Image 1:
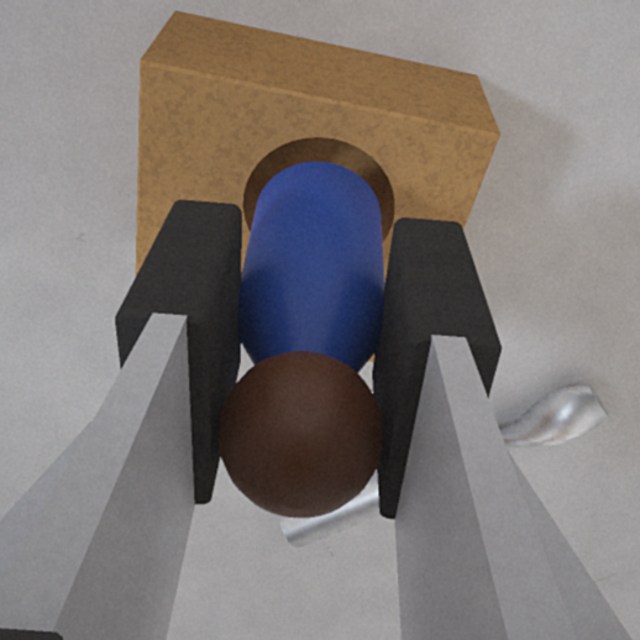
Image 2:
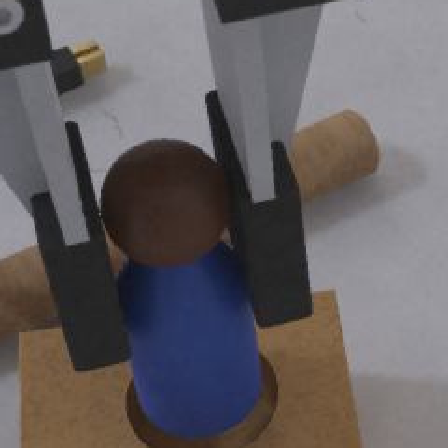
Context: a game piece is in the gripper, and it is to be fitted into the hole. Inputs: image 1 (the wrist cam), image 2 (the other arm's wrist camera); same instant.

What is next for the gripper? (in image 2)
It's lined up and straight, so slide it straight in.
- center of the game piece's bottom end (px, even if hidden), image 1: (318, 218)
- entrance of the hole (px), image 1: (318, 209)
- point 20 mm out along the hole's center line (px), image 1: (313, 283)
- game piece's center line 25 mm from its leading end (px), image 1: (310, 318)
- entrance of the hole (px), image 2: (202, 395)
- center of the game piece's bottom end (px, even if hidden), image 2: (200, 386)
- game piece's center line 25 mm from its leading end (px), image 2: (182, 290)
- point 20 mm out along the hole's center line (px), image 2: (188, 321)
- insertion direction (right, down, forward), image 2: [0.02, 0.64, 0.76]
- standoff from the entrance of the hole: 3 mm
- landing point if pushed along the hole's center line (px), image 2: (202, 395)
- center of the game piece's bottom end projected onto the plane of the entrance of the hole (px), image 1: (318, 209)
